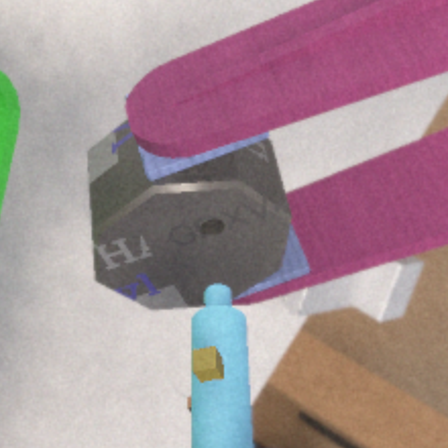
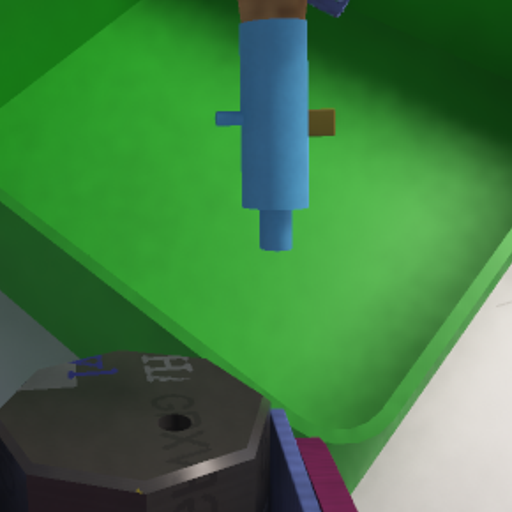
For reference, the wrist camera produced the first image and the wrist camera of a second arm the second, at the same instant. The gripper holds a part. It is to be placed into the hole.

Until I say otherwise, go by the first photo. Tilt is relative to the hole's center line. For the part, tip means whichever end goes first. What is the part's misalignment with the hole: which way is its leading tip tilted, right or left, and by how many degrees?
Right, 7 degrees
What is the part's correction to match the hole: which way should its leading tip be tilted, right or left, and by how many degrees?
Left, 7 degrees
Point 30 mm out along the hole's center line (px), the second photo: (167, 205)
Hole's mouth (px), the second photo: (174, 422)
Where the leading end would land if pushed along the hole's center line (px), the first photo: (197, 179)
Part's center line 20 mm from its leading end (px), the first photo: (221, 409)
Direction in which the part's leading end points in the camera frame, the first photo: [0.01, -0.73, 0.69]
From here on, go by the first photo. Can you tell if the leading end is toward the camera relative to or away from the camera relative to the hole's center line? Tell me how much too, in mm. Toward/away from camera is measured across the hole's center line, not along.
Toward, 13.6 mm
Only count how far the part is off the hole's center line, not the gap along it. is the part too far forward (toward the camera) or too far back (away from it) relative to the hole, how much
too far forward, 13.6 mm
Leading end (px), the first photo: (218, 291)
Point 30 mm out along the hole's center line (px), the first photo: (239, 369)
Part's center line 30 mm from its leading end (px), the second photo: (272, 12)
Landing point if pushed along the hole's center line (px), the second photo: (277, 422)
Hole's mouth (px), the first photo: (212, 227)
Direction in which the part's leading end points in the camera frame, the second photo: [0.02, 1.00, 0.04]
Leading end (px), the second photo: (275, 248)
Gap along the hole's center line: 23.9 mm
